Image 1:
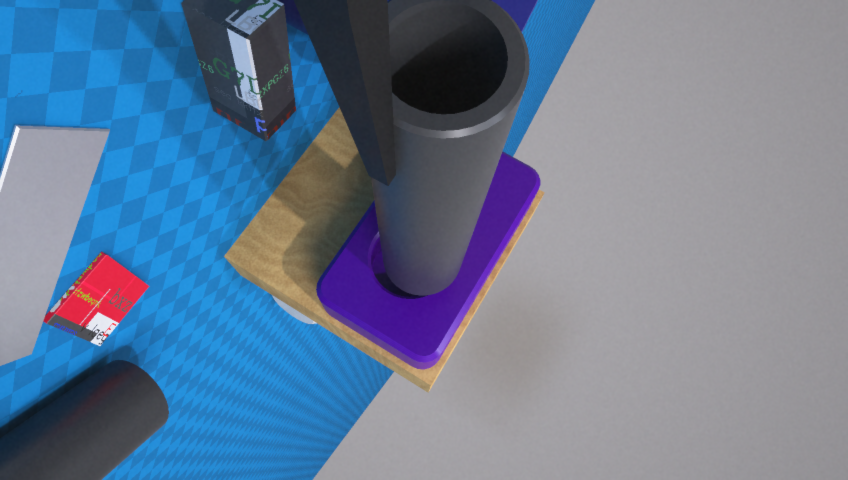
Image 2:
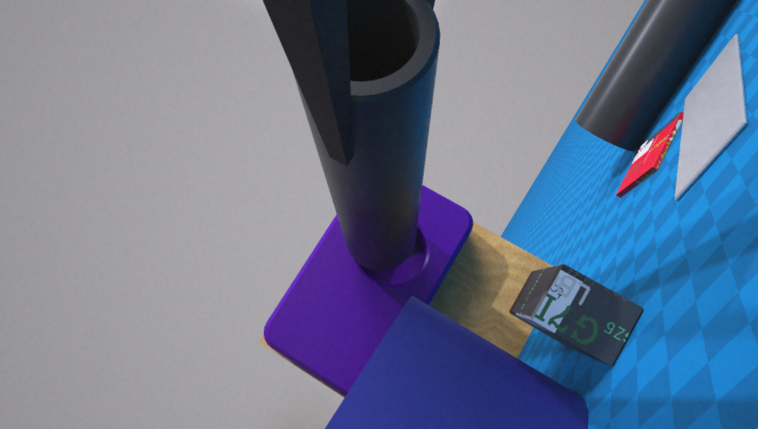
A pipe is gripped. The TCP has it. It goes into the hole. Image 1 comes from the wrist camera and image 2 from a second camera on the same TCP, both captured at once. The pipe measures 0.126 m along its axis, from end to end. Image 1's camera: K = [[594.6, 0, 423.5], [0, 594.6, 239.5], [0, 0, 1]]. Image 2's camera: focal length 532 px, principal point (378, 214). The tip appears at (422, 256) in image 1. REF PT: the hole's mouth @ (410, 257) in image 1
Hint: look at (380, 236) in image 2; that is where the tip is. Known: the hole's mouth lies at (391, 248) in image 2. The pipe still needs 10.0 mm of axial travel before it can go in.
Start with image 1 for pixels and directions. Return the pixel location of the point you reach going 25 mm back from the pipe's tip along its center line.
(424, 236)
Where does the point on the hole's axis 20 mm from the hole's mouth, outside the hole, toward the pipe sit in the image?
(410, 239)
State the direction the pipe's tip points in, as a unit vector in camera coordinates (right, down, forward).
[-0.03, 0.29, 0.96]
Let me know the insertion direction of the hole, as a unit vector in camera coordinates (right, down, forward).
[-0.03, 0.34, 0.94]
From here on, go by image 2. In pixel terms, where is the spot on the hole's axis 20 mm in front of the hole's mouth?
(390, 237)
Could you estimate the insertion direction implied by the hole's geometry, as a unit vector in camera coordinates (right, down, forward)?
[0.03, 0.28, 0.96]
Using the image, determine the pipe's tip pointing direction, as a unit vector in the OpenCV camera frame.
[0.03, 0.34, 0.94]
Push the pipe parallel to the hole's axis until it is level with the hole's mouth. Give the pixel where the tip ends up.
(381, 241)
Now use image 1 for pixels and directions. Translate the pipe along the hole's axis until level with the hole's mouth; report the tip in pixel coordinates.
(421, 265)
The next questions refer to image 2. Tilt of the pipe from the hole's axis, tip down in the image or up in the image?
down
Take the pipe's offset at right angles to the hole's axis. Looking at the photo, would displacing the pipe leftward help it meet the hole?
No
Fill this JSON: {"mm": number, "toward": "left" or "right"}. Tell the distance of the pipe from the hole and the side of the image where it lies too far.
{"mm": 4.3, "toward": "left"}
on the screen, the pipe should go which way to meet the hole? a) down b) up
a
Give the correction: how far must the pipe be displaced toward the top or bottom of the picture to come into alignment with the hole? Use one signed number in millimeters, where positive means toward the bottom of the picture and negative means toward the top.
+3.0 mm
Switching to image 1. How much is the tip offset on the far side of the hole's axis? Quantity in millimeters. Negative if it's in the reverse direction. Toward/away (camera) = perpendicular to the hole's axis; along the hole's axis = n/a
-2.8
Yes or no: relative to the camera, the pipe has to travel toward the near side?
No
